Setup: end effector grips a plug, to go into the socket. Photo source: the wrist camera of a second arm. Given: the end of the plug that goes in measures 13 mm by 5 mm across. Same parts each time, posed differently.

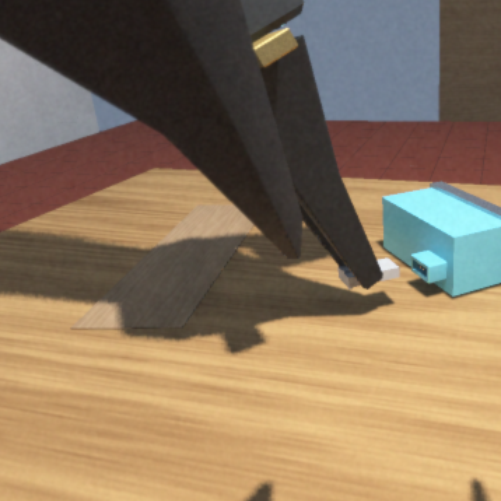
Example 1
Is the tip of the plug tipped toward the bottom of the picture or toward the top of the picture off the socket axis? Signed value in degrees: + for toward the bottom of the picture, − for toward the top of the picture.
2

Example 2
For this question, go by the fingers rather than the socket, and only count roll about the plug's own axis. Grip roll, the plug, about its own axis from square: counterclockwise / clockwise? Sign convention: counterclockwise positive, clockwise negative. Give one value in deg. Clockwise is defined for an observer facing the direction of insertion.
-5

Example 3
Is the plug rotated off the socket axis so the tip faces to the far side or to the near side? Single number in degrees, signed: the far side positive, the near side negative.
-4

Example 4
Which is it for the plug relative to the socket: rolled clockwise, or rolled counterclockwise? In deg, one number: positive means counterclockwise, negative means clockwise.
2

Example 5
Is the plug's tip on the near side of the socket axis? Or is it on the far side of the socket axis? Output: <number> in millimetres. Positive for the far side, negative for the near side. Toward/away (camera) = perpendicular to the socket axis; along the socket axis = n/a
-4.3

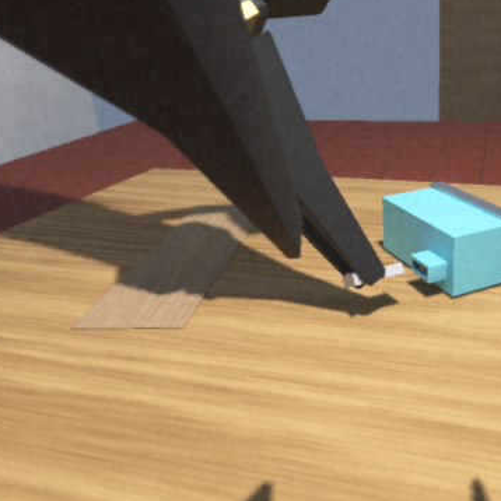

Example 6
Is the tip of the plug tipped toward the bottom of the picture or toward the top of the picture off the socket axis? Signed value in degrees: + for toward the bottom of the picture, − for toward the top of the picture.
0

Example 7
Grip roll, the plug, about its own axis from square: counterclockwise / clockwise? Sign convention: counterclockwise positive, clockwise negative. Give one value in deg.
0

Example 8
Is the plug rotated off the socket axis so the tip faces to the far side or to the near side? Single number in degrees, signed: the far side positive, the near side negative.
0

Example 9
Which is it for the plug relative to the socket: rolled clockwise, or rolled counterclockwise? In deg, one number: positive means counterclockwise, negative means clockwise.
29

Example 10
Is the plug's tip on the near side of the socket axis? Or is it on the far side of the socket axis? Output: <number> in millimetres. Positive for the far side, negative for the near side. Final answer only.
-5.0

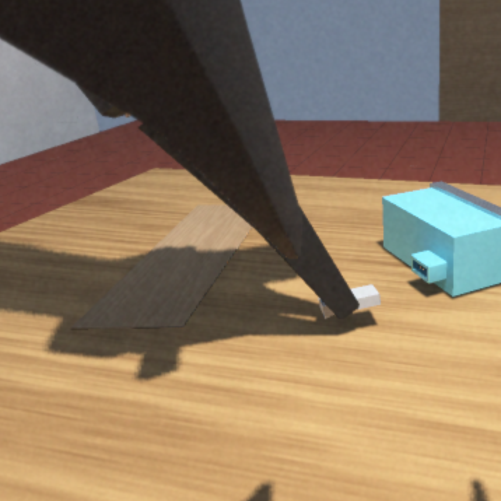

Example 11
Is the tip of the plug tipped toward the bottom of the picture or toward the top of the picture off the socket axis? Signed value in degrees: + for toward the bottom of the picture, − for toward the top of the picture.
2

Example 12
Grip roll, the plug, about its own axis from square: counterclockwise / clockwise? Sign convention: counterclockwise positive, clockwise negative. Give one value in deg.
0

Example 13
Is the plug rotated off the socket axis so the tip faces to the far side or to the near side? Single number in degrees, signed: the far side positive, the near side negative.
-13

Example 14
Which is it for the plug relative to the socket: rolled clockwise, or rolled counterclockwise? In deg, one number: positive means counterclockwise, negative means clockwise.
7

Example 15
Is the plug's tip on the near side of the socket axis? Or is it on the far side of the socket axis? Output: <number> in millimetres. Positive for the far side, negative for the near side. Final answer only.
-12.8

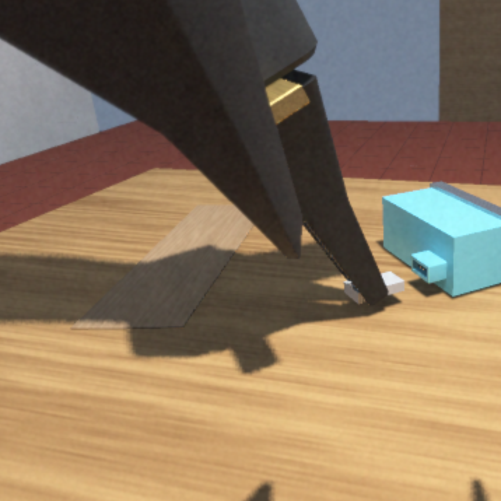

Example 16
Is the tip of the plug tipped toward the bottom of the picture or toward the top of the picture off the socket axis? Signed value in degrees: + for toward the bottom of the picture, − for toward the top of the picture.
0

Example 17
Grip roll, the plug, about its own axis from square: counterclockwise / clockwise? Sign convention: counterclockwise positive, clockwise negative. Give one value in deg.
0

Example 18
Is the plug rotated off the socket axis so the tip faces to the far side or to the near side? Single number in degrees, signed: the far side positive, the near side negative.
3

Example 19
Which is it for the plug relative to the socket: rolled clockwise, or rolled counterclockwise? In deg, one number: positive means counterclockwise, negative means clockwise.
0

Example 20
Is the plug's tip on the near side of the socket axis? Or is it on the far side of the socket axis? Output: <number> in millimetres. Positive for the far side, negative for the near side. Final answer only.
1.6
